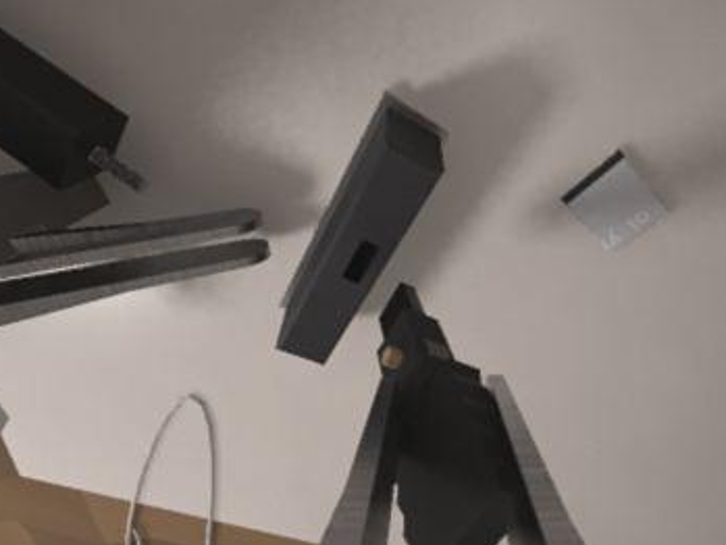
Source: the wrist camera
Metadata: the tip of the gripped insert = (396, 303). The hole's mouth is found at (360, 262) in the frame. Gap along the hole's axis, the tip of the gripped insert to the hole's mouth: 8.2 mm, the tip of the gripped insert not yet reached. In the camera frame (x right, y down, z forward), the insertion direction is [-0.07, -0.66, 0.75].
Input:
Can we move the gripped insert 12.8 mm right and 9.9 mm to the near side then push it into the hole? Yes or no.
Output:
No. That move goes the wrong way. Tilt the gripped insert's rear end 9° left and 10° to the far side, pivoting on its tip. Roll it 2° counterclockwise, as seen from its rear end. Shift the gripped insert 12.8 mm left and 9.9 mm to the near side. Then slide it straight in.
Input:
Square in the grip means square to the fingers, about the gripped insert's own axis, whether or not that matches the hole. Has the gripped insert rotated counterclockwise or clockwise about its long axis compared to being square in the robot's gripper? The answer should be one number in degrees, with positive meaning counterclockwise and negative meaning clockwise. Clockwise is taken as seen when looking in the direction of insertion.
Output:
-32
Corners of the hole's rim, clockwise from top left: (362, 238), (380, 247), (358, 284), (340, 277)
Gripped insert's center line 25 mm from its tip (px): (409, 343)
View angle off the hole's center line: 35°
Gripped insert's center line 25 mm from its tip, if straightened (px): (395, 354)
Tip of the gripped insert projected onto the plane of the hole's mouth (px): (396, 288)
